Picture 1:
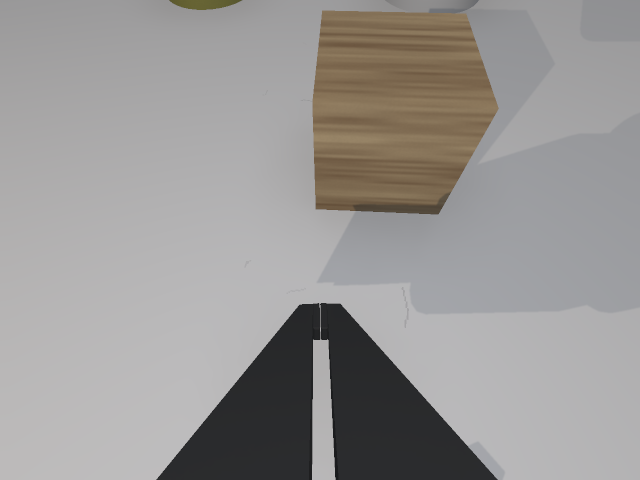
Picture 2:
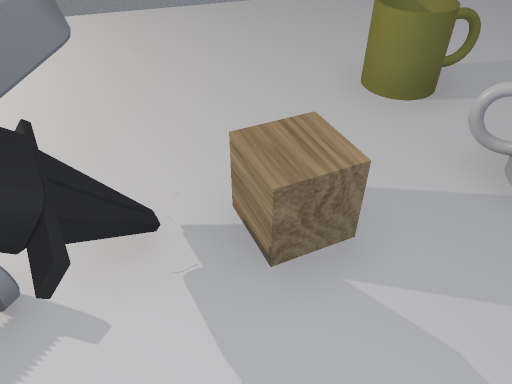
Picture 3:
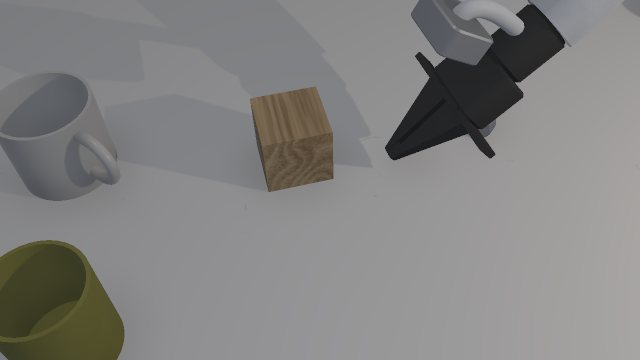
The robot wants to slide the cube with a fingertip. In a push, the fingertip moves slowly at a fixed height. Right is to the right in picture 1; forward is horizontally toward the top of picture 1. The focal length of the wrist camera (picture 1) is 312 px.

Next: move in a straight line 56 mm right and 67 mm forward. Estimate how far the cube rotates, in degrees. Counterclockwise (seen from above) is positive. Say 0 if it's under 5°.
28

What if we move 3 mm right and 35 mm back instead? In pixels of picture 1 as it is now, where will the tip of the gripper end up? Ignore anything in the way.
(328, 417)

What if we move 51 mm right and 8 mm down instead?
(453, 314)
